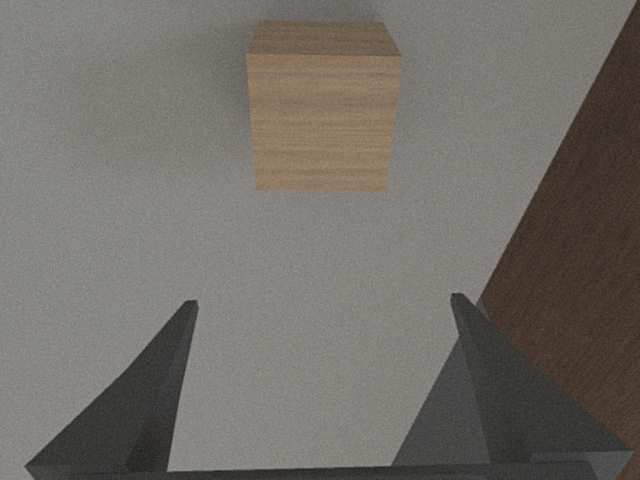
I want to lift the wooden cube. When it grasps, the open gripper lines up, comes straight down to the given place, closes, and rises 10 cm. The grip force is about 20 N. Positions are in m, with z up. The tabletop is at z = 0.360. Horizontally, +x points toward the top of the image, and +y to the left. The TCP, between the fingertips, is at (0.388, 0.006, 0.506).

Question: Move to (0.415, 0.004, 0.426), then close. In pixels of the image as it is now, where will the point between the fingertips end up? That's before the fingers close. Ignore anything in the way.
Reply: (325, 127)

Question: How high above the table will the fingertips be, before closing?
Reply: 0.066 m

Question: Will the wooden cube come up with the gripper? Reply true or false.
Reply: false

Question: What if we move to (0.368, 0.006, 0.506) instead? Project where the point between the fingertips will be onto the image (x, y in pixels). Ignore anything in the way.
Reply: (323, 341)

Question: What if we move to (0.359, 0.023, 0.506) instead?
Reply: (279, 357)
